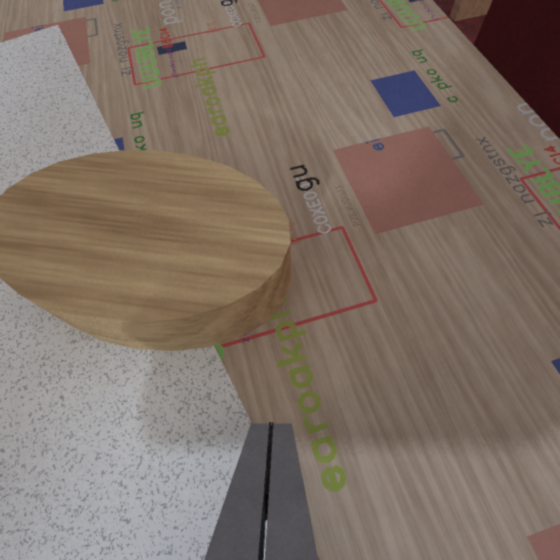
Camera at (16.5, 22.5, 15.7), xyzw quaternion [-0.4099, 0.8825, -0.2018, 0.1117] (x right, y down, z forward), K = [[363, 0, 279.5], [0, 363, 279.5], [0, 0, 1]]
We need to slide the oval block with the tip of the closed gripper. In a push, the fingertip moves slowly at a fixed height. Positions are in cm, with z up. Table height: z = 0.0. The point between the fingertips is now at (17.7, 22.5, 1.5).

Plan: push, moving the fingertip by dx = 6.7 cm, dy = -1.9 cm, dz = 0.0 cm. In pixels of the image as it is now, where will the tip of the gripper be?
(208, 277)

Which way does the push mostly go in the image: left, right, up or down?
up

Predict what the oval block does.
It slides, and turns counterclockwise by about 10° (seen from above).
